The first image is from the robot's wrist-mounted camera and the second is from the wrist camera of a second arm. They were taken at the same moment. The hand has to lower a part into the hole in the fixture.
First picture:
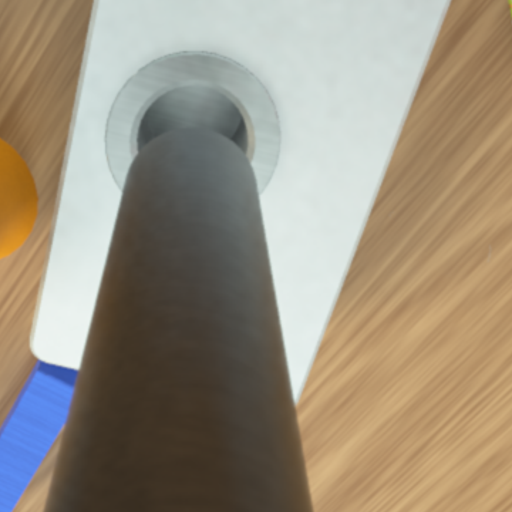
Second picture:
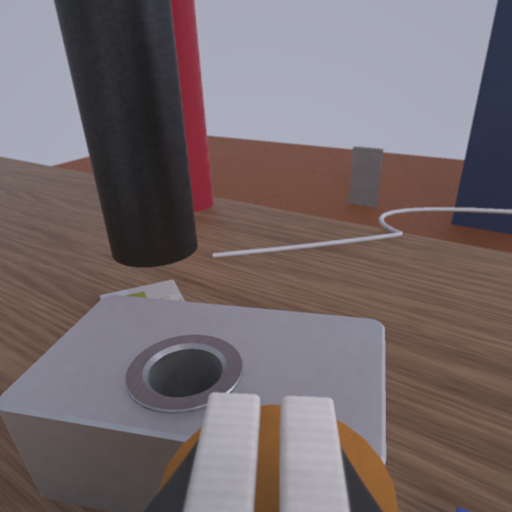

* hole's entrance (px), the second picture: (184, 367)
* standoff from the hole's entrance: 44 mm
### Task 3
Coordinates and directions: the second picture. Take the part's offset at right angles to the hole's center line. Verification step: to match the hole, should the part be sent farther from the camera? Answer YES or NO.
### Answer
NO
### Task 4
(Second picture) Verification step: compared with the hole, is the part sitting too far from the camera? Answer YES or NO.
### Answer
YES
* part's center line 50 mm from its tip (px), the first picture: (185, 318)
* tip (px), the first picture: (190, 194)
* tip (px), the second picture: (155, 248)
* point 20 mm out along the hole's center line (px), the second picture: (176, 318)
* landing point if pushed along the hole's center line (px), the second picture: (177, 368)
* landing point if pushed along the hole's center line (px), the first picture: (192, 132)
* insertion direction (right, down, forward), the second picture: [0.04, 0.84, 0.53]
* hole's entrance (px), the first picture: (192, 144)
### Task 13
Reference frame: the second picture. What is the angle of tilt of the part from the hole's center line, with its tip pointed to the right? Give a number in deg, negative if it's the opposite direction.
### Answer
-0.7
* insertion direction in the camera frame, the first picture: [0.06, -0.49, 0.87]
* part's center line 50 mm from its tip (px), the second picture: (121, 43)
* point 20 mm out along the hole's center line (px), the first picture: (191, 170)
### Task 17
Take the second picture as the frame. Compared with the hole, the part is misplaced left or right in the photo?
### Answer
Left
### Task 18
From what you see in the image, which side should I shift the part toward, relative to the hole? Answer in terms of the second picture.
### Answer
The right
